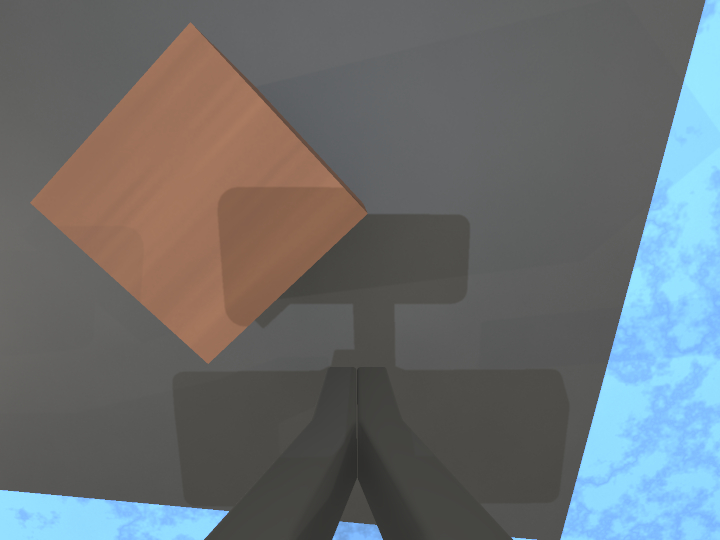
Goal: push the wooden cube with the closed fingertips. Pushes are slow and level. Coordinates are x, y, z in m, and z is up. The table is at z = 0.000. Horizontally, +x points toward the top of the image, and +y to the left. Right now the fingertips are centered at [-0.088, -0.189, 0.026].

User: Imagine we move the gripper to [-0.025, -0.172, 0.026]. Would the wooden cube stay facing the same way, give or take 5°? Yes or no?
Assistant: No
